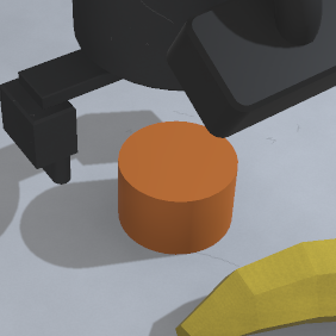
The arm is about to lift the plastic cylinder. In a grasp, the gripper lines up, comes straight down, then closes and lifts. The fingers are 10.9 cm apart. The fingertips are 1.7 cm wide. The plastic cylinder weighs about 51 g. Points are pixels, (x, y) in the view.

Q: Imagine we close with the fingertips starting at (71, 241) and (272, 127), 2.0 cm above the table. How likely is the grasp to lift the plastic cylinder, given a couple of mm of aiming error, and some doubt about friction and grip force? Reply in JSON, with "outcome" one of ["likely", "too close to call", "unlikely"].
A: {"outcome": "likely"}
